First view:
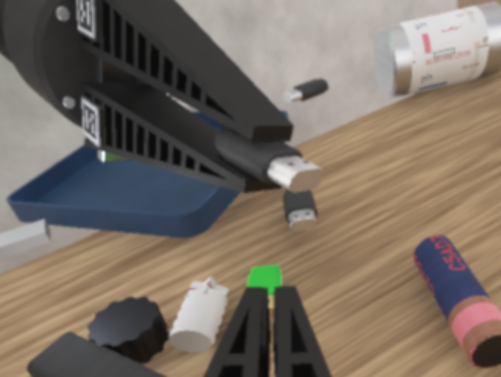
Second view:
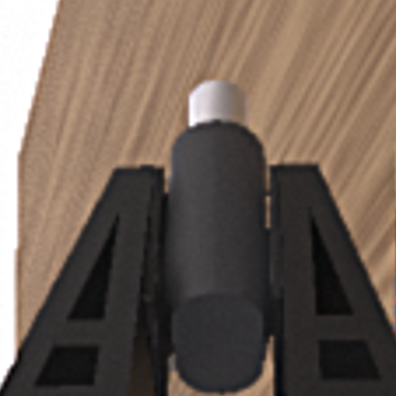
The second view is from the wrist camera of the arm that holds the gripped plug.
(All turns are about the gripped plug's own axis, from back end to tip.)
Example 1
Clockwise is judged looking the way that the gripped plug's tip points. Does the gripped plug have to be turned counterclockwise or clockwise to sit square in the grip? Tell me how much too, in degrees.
0°

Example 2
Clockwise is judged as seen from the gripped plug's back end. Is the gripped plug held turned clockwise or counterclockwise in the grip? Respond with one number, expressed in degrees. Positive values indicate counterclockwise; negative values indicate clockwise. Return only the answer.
0
